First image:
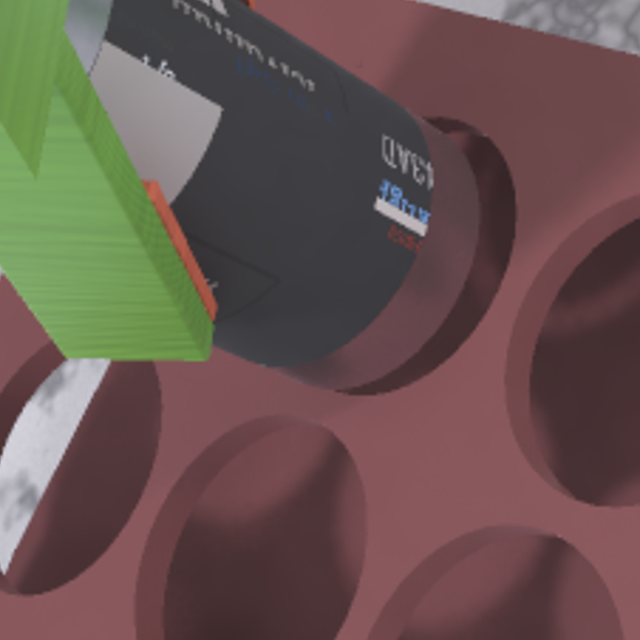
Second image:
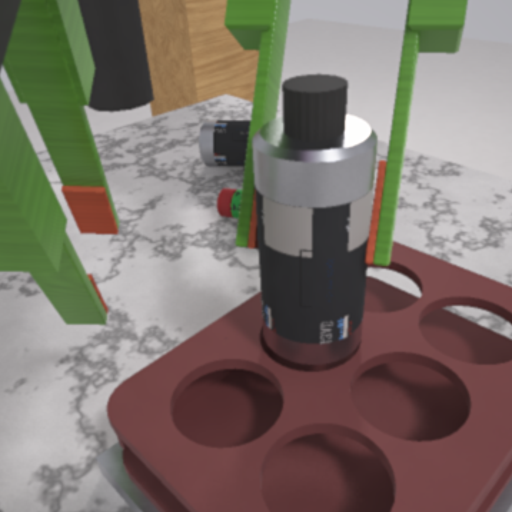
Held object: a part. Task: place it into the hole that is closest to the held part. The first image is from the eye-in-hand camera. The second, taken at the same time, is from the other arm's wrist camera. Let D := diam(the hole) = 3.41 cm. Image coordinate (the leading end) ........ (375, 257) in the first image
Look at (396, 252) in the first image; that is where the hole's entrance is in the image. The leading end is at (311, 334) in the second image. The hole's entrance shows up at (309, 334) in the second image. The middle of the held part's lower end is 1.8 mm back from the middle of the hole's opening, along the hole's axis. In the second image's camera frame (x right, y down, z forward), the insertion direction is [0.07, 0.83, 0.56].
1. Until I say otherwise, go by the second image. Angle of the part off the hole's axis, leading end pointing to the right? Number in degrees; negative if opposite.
-1
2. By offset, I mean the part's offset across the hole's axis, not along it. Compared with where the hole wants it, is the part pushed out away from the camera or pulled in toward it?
Pulled in
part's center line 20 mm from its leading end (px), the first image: (255, 193)
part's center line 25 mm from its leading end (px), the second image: (312, 272)
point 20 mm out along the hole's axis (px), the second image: (309, 287)
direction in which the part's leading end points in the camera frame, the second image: [0.06, 0.83, 0.56]
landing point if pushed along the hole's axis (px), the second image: (311, 338)
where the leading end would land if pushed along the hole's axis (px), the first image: (385, 263)
